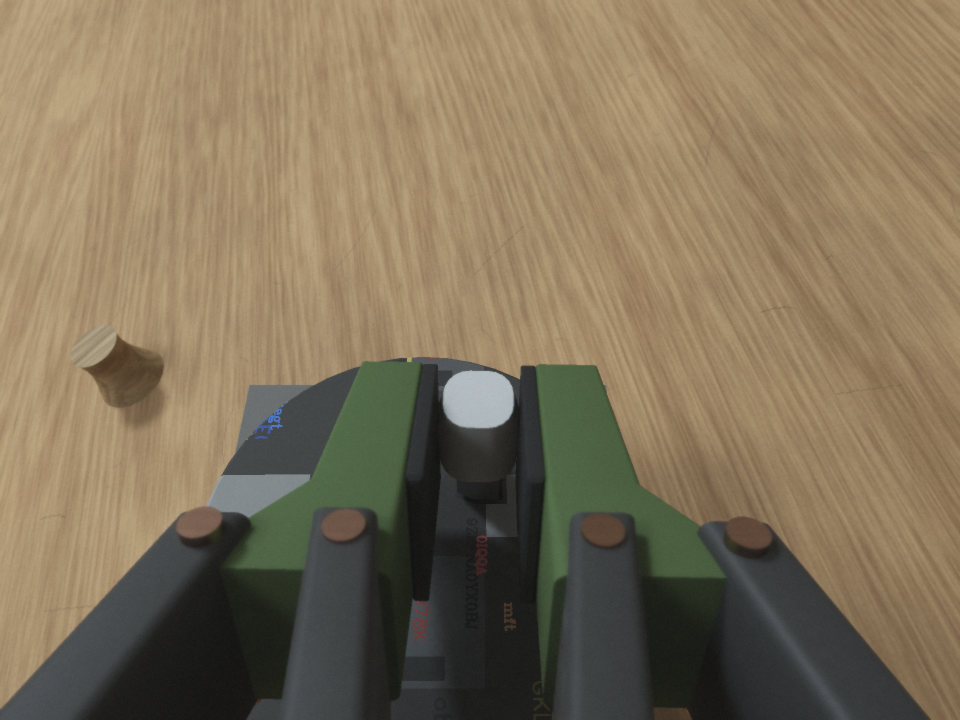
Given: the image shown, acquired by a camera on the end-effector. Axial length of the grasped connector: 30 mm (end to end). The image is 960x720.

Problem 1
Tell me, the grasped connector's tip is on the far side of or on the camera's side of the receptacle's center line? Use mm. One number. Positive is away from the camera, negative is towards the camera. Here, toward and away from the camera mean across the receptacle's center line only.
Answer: -0.5
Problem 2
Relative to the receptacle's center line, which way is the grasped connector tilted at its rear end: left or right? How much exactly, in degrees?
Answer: 0°
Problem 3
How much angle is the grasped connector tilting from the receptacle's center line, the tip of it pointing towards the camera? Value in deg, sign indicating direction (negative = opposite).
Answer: -2
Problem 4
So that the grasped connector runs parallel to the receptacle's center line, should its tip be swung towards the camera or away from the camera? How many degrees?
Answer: Towards, 2°
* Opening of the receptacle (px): (481, 478)
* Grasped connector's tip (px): (478, 478)
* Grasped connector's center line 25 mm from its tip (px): (478, 414)
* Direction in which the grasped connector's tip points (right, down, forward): [0.00, 0.53, 0.85]
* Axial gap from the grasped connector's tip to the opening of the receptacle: 1.1 mm
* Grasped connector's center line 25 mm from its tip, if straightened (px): (478, 410)
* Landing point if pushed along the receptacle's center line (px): (478, 481)
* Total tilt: 2°
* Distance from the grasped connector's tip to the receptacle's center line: 0.7 mm
